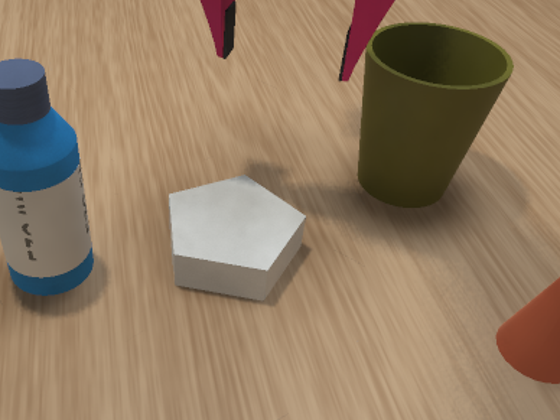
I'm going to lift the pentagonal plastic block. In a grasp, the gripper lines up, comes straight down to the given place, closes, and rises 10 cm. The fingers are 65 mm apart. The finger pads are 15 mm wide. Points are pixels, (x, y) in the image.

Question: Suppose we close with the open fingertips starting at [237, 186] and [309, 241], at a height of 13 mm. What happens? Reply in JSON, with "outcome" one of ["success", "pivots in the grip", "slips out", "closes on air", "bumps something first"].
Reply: {"outcome": "success"}
